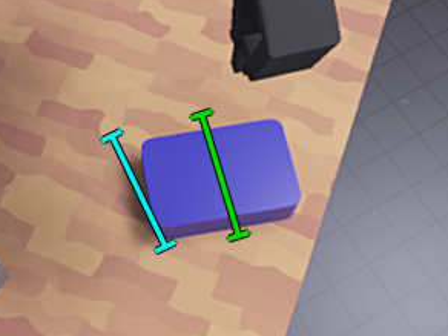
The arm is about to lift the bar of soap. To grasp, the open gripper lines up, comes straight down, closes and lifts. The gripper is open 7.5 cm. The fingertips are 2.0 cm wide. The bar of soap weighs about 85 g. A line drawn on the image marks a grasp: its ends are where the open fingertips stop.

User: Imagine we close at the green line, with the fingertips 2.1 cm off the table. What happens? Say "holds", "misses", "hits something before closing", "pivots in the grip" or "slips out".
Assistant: holds
